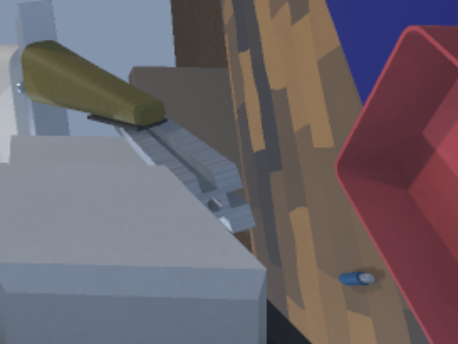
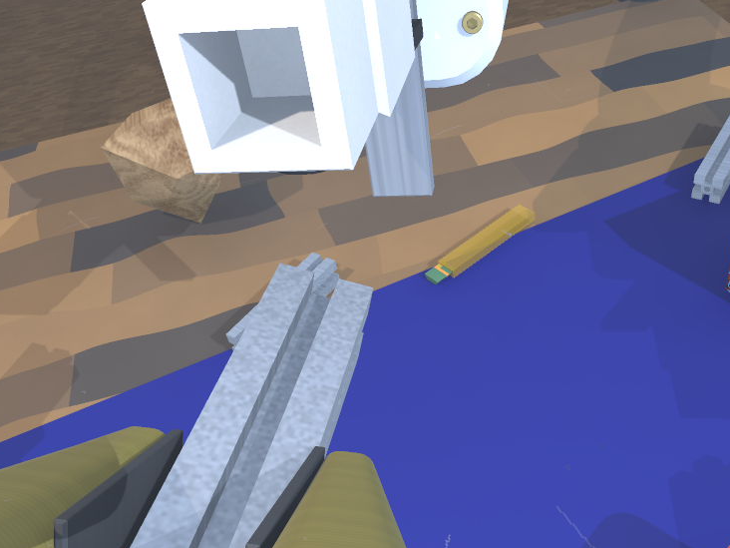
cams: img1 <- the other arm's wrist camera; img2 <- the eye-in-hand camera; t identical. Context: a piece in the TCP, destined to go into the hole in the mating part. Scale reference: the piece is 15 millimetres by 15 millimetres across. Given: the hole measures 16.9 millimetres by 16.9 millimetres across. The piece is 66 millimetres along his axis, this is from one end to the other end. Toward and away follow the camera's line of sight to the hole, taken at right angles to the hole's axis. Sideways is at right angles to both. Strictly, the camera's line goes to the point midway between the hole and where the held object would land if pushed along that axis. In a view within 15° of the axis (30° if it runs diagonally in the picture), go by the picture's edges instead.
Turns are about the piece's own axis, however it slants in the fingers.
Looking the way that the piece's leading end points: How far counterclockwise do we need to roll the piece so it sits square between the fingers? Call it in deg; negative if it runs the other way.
10

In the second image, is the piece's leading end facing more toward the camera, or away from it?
Away

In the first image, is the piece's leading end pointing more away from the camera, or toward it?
Toward

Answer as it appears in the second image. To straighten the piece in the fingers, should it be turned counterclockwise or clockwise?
Counterclockwise
